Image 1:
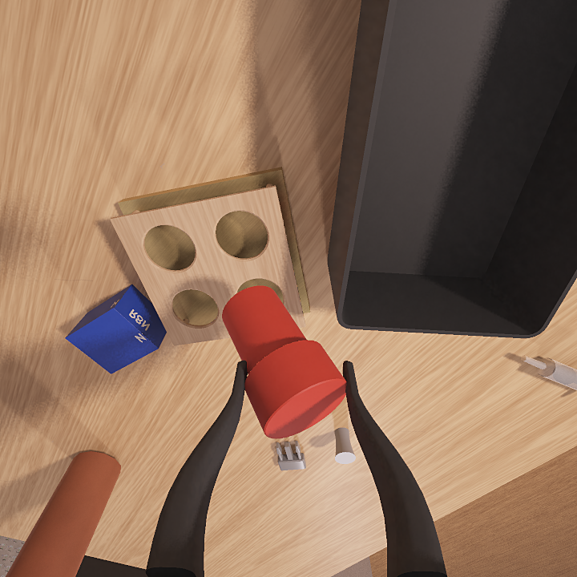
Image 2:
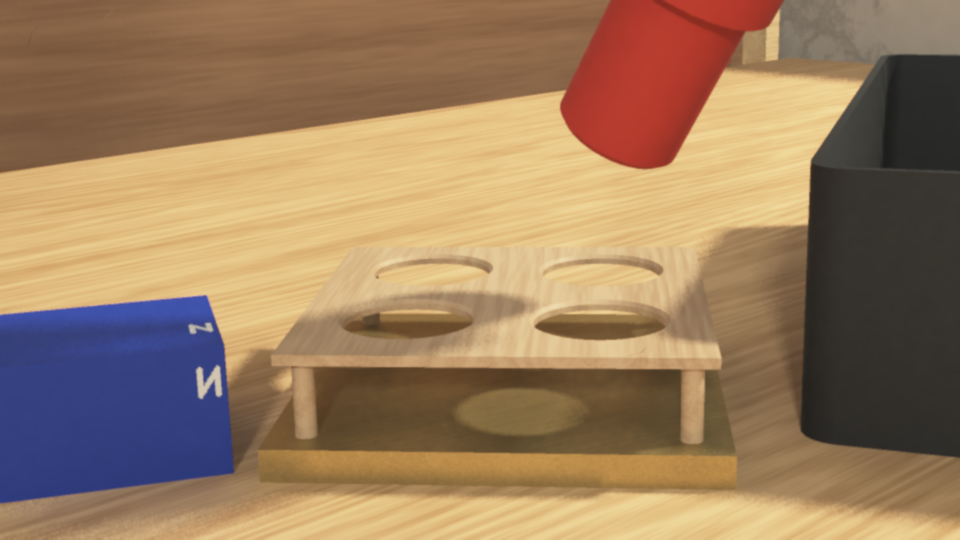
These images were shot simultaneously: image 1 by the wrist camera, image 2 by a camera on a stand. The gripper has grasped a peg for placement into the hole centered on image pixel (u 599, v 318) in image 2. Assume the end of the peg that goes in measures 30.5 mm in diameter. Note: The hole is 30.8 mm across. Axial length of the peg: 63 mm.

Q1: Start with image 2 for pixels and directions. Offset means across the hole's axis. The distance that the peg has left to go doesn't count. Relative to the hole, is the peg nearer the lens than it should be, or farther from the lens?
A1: Farther
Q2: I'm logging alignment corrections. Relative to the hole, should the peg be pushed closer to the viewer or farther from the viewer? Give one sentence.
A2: It should be pushed closer to the viewer.
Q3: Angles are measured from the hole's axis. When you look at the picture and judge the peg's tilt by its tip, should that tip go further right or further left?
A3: The tip should go further right.
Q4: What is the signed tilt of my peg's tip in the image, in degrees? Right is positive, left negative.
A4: -25°
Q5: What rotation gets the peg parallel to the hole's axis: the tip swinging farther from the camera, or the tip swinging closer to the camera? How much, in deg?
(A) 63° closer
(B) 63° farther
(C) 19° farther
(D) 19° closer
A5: D
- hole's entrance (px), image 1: (259, 299)
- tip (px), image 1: (249, 305)
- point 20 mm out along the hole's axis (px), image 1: (256, 318)
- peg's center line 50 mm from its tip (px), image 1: (293, 385)
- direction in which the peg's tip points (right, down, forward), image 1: [-0.45, -0.64, 0.62]
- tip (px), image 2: (614, 135)
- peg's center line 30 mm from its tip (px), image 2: (670, 29)
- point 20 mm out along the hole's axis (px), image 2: (599, 234)
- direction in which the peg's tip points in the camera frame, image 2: [-0.37, 0.76, 0.54]
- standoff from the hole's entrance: 39.1 mm
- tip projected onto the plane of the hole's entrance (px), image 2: (614, 292)
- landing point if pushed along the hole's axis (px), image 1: (256, 269)
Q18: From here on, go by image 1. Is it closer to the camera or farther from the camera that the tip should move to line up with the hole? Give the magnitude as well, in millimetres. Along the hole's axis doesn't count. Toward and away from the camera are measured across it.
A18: farther, 22.0 mm
